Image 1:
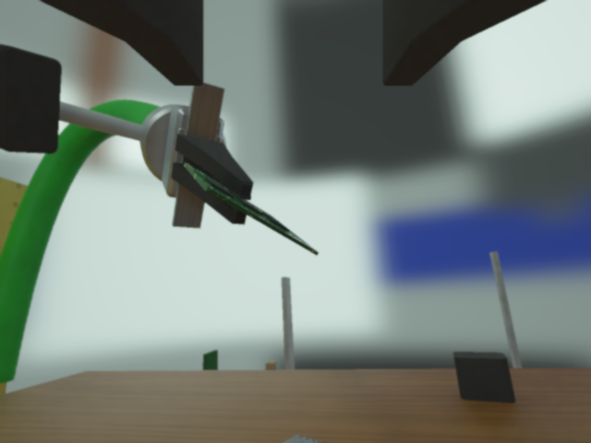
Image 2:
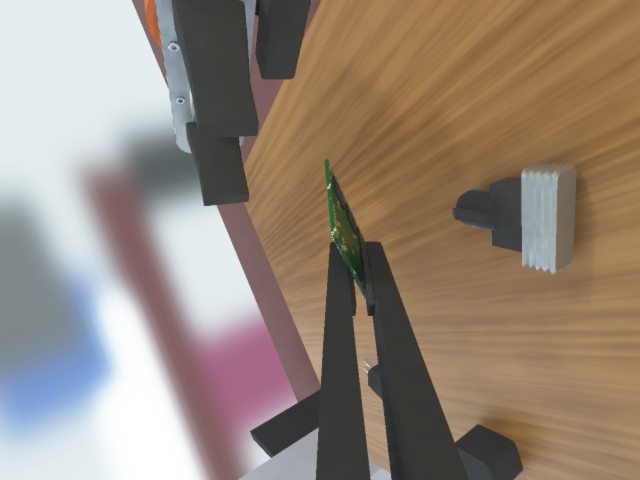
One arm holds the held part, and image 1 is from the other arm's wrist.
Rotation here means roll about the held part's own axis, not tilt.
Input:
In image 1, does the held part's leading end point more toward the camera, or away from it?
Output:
toward
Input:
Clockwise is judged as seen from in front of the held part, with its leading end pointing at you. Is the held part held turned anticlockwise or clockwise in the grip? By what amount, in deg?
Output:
clockwise, 23 degrees
